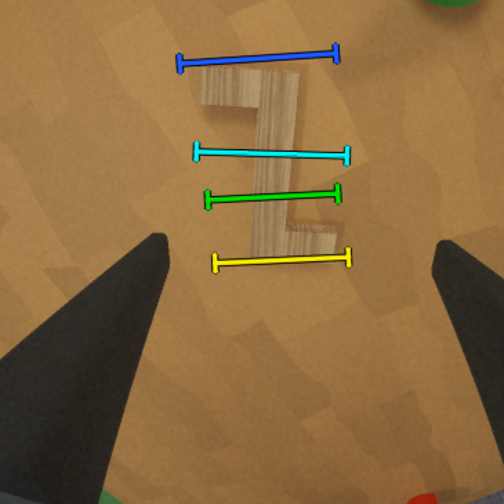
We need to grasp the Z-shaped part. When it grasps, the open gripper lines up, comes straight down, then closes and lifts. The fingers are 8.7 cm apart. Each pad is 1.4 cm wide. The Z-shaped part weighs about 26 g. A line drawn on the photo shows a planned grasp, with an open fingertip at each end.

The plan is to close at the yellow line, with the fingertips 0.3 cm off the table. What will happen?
It slips out as the fingers close.
